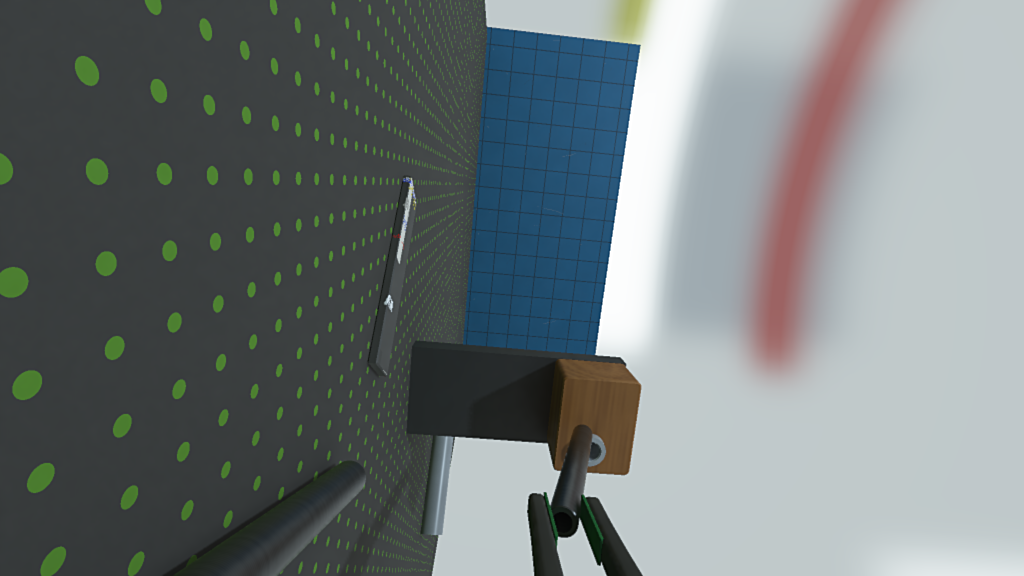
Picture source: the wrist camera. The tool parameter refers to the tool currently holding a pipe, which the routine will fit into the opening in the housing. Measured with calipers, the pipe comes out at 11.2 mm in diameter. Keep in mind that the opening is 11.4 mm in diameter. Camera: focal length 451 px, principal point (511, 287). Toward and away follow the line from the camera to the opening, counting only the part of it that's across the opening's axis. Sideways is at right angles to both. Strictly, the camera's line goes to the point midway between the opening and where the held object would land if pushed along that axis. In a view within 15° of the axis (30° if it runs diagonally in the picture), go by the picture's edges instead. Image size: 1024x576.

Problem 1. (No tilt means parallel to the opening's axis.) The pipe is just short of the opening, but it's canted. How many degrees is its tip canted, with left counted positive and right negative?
-10°

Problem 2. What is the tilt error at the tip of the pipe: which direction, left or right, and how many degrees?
Right, 10°

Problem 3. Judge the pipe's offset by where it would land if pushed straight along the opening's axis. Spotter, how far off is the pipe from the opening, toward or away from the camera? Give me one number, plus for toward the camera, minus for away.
+15.3 mm

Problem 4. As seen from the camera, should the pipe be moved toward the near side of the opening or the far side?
far

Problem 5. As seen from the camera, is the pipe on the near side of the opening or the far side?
near

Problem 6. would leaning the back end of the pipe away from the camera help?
yes
